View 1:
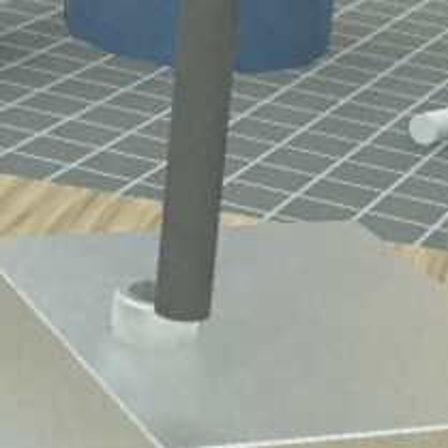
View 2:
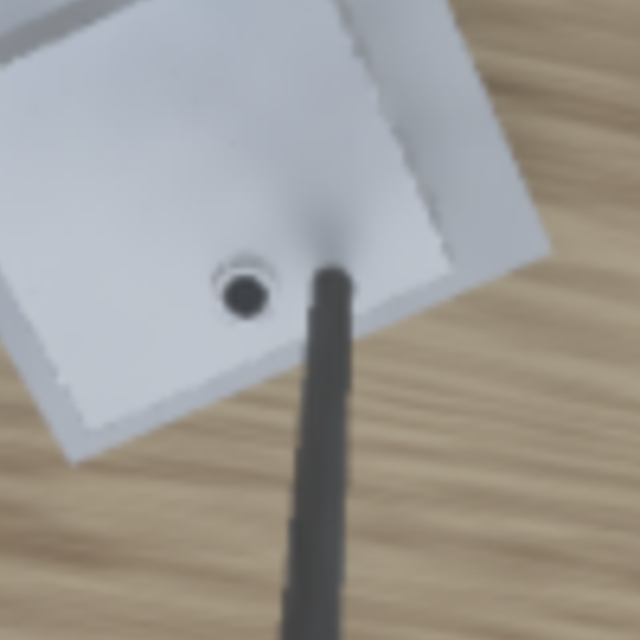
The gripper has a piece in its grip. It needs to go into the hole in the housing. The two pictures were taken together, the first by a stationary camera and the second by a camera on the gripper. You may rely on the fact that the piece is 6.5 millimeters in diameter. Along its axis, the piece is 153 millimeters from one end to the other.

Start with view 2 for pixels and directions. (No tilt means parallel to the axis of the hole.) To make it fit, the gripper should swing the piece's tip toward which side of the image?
Left
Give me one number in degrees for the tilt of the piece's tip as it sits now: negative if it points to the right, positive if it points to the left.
-2°
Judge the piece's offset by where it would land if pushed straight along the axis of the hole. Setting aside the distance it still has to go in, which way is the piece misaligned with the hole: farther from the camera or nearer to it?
Nearer
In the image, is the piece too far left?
No
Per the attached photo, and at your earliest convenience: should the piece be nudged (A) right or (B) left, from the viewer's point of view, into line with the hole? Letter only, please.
B
